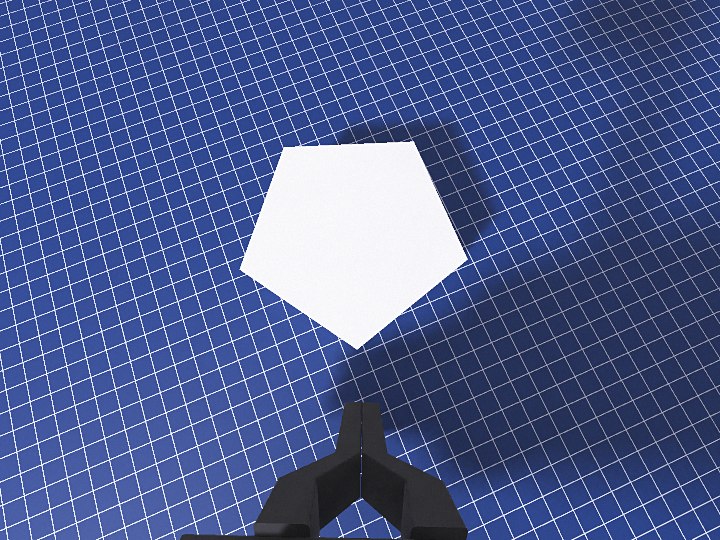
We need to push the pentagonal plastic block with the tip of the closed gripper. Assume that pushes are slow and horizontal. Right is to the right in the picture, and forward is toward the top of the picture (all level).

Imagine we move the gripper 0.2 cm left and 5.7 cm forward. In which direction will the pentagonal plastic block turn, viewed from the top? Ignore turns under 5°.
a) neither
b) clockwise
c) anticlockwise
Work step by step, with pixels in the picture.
The push goes from (361, 424) to (356, 281).
In the picture, it goes mostly up.
The center of mass is at (353, 242).
The push's line passes through the center of mass.
Pushing up, through the center of mass, slides it with almost no turn.
Answer: a
